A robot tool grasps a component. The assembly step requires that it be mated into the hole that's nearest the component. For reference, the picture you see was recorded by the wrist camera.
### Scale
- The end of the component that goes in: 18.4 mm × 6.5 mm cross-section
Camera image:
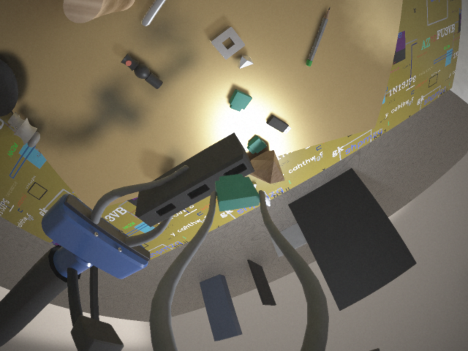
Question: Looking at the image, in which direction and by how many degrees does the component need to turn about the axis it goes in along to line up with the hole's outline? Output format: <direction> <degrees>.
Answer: counterclockwise 29
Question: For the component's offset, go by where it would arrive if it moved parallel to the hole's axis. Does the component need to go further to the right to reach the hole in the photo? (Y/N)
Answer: Y
